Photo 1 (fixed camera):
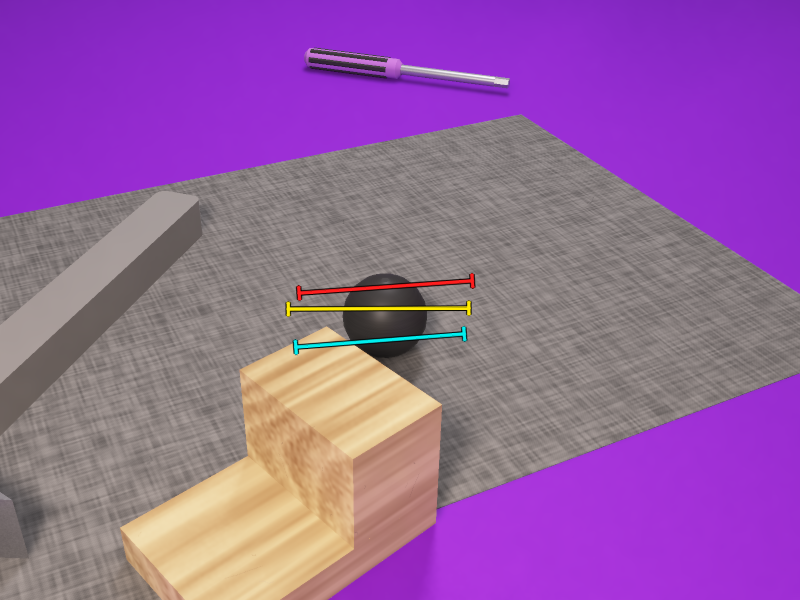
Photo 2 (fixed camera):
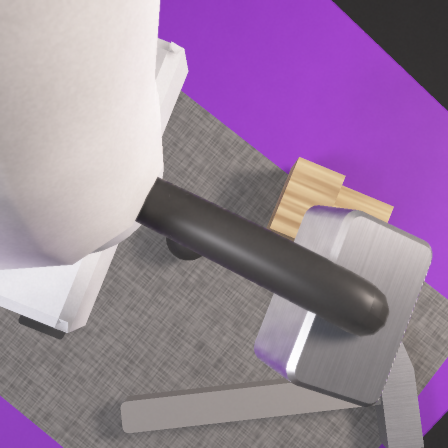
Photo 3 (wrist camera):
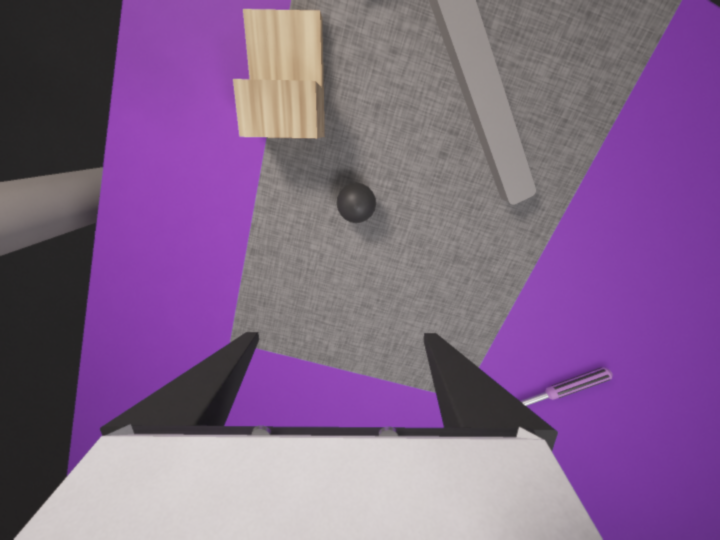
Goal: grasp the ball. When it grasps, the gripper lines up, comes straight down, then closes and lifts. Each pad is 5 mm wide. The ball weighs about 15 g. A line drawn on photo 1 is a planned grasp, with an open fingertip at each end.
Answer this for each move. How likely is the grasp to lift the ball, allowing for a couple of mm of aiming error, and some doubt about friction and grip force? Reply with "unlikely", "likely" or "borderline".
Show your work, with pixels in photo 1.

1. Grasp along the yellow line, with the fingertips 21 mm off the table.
Open fingertips: [288, 309] and [468, 308]
Way in: clear.
The fingers overlap it by 15 mm from their tips.
Width at the pads: 34 mm
Once gripped, the pads press on it about 10° from head-on.
Weight: about 15 g
Center of mass: [384, 315], 0 mm horizontally from the middle of where it's gripped
The pads can hold that.
Answer: likely
